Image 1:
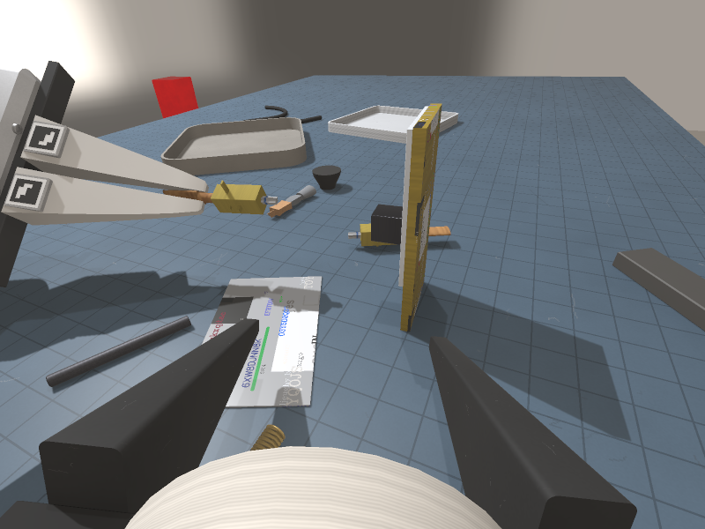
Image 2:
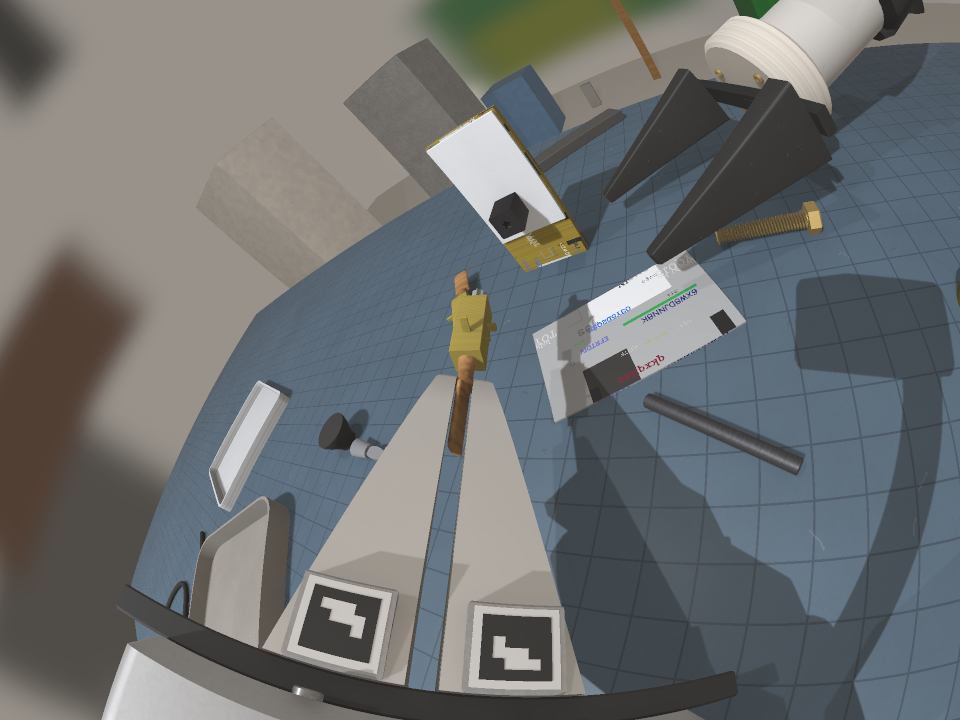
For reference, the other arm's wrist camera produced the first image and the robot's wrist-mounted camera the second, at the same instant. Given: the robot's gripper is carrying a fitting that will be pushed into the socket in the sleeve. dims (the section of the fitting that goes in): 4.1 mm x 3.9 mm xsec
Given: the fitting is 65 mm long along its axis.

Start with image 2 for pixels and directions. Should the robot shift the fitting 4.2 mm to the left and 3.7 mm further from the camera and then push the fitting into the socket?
Not yet. That move goes the wrong way. Tilt the fitting's tail end 5° to the left and 3° further from the camera, pivoting on its tip. Turn it 26° anticlockwise, as seen from its tail end. Shift the fitting 4.2 mm to the right and 3.7 mm further from the camera. Then guide it straight in.
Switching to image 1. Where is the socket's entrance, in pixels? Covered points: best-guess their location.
(374, 222)
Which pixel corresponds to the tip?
(276, 200)
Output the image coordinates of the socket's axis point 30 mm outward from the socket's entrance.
(316, 215)
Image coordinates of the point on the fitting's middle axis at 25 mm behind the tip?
(232, 198)
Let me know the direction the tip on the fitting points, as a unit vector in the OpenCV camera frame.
[0.97, 0.08, -0.24]
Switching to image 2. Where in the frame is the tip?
(478, 291)
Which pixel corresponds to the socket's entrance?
(506, 224)
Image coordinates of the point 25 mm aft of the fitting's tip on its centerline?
(470, 341)
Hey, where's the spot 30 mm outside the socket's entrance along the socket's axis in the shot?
(496, 264)
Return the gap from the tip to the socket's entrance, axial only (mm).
52.0
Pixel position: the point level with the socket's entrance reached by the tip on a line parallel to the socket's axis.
(500, 216)
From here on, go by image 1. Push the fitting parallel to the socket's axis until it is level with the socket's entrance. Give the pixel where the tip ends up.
(375, 211)
